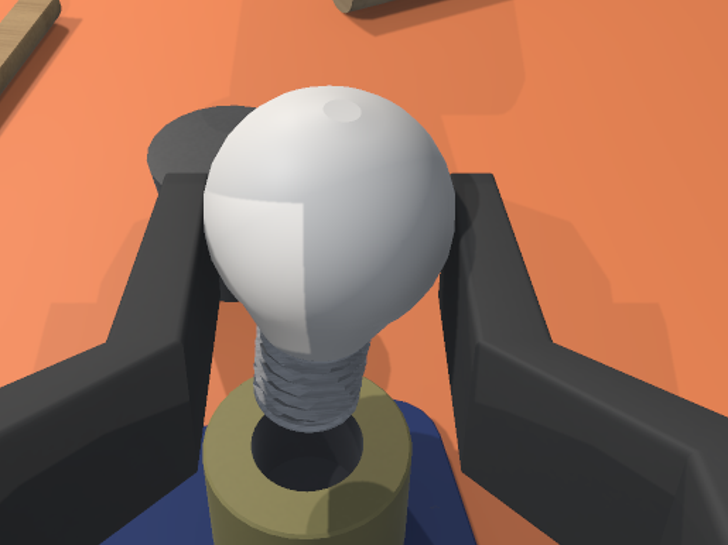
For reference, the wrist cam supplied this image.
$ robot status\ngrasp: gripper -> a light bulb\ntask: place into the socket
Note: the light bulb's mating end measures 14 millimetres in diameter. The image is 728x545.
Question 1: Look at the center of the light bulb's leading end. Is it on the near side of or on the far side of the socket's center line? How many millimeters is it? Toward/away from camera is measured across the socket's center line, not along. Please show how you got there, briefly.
Leading end at (306, 390), socket at (307, 442)
Gap along the axis ≈ 11.4 mm
Pushed straight in, it lands at (307, 444)
Its miss has a component of 2.0 px to the near side
Scale that way ≈ 6.21 px/mm
Offset = 2.0 / 6.21 = 0.3 mm
Final answer: Near side, 0.3 mm
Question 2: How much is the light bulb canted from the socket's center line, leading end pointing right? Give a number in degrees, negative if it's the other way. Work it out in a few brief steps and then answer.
Leading end at (306, 390)
30 mm back along its center line: (328, 215)
If it were straight, that would be at (302, 214)
The difference has a component of 26.5 px right
At about 9.19 px/mm, that's 26.5 / 9.19 = 2.9 mm
Its rear end leans asin(2.9 / 30) = 6° that way, so its leading end points left
Final answer: -6
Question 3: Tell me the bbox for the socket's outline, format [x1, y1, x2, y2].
[251, 397, 363, 491]
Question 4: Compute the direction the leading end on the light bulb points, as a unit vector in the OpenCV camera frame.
[-0.10, 0.77, 0.63]
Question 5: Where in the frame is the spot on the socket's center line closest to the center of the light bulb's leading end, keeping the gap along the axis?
(306, 388)
